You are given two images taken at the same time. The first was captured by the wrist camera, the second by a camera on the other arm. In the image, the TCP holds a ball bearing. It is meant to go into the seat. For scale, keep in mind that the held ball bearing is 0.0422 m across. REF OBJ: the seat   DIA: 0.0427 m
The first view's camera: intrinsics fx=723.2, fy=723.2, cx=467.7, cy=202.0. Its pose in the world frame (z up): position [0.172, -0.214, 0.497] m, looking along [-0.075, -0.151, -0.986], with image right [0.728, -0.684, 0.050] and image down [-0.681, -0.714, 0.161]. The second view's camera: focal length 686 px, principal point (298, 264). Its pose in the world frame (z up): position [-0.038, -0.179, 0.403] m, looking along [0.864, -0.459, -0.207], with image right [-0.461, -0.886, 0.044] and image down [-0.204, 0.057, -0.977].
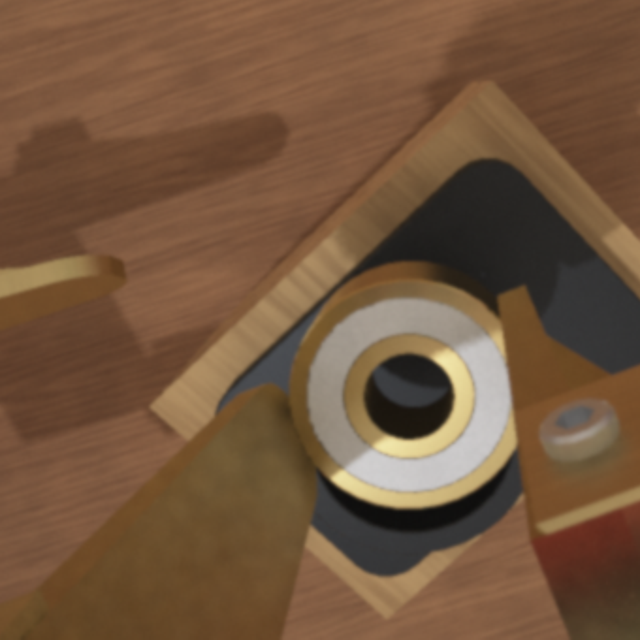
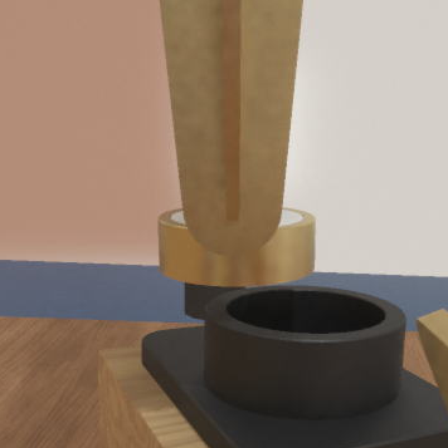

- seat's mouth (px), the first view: (413, 440)
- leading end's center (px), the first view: (413, 367)
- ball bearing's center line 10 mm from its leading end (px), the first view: (410, 388)
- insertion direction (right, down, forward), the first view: [-0.05, -0.16, 0.99]
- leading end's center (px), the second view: (237, 266)
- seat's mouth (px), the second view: (305, 308)
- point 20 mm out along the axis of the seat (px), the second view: (309, 235)
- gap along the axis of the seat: 9.6 mm
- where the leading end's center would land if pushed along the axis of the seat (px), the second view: (236, 300)
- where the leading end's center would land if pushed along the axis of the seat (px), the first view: (415, 349)
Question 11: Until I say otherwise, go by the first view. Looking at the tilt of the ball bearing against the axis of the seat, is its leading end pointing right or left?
right
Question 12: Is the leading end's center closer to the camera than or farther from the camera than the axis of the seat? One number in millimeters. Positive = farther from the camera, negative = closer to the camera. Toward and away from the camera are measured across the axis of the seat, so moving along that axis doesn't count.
-20.0
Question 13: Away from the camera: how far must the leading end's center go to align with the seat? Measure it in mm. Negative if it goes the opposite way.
20.0
